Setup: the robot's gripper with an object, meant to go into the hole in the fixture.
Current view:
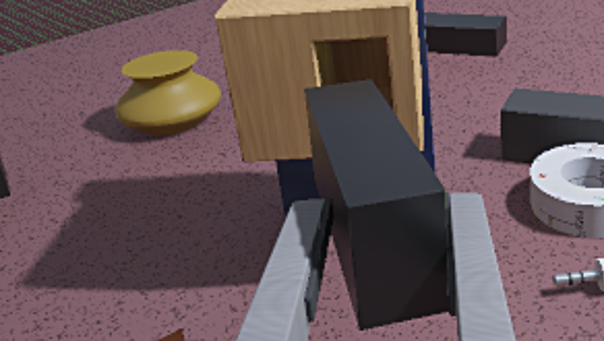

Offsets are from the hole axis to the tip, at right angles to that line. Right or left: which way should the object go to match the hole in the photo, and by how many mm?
Right, 1 mm
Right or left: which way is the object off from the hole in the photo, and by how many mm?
Left, 1 mm
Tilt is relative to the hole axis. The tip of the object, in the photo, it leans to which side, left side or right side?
left
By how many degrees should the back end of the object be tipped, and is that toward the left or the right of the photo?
13°, toward the left.
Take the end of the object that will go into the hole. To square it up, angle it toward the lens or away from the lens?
Toward the lens
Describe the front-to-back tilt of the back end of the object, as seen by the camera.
Leaning toward the camera
